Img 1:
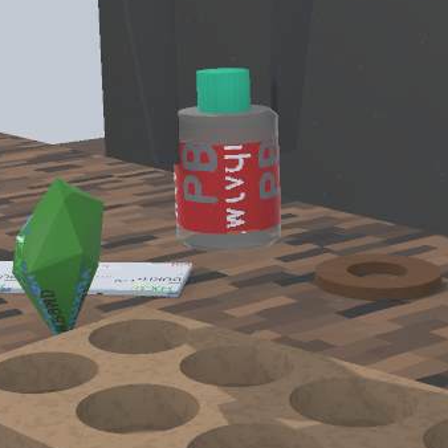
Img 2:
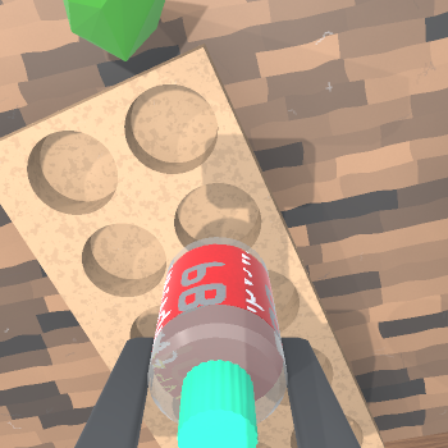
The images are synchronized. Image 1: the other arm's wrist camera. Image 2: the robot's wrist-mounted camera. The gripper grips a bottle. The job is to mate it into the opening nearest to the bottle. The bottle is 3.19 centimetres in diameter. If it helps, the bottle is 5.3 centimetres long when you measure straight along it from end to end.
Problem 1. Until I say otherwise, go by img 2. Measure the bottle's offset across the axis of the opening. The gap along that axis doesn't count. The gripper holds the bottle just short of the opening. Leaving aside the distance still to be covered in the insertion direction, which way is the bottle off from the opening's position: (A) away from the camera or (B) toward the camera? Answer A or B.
B
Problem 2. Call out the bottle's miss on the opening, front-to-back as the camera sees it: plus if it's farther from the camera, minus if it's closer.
-1.5 mm
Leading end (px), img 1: [229, 240]
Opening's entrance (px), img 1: [236, 365]
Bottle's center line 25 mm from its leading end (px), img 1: [226, 160]
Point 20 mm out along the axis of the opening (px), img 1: [233, 302]
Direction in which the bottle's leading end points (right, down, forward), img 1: [0.05, 0.99, 0.09]
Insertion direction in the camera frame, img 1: [0.05, 0.99, 0.09]
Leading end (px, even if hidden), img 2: [217, 278]
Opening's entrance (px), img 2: [217, 223]
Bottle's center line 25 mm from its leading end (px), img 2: [217, 337]
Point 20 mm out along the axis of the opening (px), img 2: [217, 250]
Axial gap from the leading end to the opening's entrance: 39.1 mm
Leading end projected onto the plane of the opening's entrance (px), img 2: [217, 220]
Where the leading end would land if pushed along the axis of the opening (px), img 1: [233, 363]
